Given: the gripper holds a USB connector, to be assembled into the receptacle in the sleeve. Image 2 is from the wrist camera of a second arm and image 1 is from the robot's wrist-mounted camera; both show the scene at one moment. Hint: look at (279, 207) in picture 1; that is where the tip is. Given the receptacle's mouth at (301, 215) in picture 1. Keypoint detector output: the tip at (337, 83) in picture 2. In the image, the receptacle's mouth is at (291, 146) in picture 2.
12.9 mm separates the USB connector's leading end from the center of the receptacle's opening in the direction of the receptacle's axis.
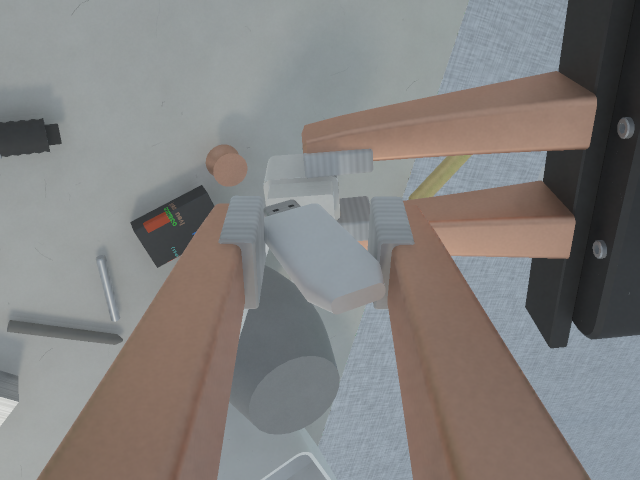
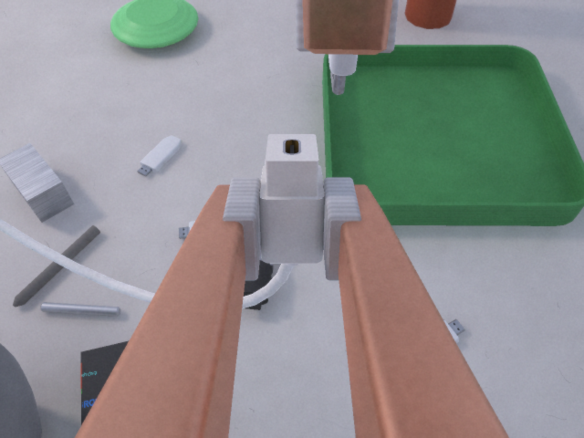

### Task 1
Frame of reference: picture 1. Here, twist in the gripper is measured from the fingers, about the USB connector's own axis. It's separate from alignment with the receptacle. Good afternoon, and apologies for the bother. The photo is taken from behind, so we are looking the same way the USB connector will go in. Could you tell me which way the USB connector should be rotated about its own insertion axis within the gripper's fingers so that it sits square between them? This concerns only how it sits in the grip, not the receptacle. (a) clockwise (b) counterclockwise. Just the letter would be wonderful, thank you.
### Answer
a
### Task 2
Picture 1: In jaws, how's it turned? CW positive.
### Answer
-7.1°
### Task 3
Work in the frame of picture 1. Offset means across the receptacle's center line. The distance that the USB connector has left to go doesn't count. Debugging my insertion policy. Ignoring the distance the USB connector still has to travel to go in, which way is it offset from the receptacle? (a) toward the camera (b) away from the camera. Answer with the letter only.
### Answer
a
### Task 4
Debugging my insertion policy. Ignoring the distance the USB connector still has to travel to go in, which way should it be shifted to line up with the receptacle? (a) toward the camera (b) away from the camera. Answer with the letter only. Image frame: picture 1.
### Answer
b
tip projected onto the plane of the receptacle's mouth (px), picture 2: (334, 140)
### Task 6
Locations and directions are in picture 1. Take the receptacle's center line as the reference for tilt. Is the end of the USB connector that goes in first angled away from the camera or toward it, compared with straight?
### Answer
away
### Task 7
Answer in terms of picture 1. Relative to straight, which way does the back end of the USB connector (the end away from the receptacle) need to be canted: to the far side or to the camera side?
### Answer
Far side
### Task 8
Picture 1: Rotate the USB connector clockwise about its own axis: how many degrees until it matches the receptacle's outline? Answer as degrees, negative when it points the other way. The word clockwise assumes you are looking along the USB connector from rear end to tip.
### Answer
1.4
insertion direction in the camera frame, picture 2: [0.00, 0.88, 0.48]
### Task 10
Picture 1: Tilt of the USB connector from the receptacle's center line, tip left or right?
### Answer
left
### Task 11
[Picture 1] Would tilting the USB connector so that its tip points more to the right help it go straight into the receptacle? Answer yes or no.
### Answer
yes
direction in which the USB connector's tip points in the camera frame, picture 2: [-0.02, 0.62, 0.78]
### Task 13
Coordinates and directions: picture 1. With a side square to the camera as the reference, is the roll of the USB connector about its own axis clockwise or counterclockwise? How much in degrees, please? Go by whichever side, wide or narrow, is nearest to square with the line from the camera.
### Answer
clockwise, 28.3°
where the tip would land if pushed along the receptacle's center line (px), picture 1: (282, 182)
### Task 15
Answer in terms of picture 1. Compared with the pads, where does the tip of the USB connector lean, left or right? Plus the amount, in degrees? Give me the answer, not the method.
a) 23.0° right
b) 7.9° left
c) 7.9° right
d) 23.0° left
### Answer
d
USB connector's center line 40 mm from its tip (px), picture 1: (358, 297)
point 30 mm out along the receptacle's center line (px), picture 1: (297, 284)
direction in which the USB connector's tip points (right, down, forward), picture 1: [-0.39, -0.43, 0.81]
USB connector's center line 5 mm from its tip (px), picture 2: (339, 63)
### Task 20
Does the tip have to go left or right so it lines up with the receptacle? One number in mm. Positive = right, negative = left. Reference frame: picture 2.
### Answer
-9
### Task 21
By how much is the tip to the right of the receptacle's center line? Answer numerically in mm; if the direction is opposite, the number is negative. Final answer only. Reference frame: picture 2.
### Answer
9
